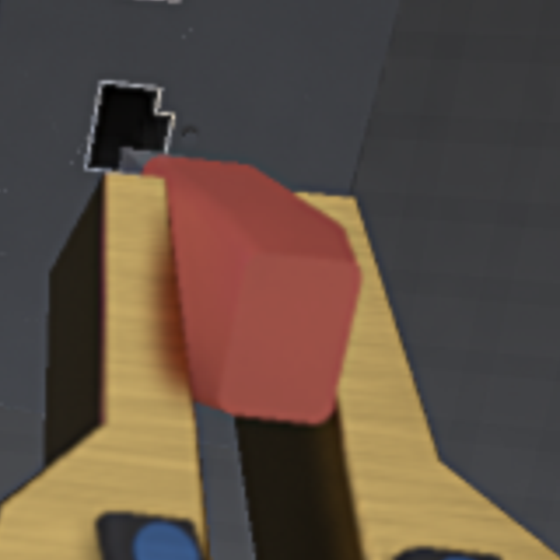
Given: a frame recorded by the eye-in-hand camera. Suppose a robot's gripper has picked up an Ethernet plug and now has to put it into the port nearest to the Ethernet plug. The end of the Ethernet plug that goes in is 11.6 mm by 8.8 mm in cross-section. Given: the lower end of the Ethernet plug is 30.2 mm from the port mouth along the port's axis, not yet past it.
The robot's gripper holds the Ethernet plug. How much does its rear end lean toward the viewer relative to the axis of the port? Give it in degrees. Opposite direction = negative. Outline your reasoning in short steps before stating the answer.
Tip at (142, 201)
30 mm back along its center line: (243, 296)
If it were straight, that would be at (167, 330)
The difference has a component of 20.9 px toward the viewer
At about 10.38 px/mm, that's 20.9 / 10.38 = 2.0 mm
Its rear end leans asin(2.0 / 30) = 4° that way, so its tip points away from the viewer
So: 4
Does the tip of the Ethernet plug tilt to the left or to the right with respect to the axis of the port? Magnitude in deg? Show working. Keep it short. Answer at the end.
Tip at (142, 201)
30 mm back along its center line: (243, 296)
If it were straight, that would be at (167, 330)
The difference has a component of 81.1 px to the right
At about 12.33 px/mm, that's 81.1 / 12.33 = 6.6 mm
Its rear end leans asin(6.6 / 30) = 13° that way, so its tip points to the left
So: 13 degrees left
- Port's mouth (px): (122, 129)
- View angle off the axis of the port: 19 degrees
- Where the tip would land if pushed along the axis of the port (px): (125, 116)
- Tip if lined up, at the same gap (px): (138, 216)
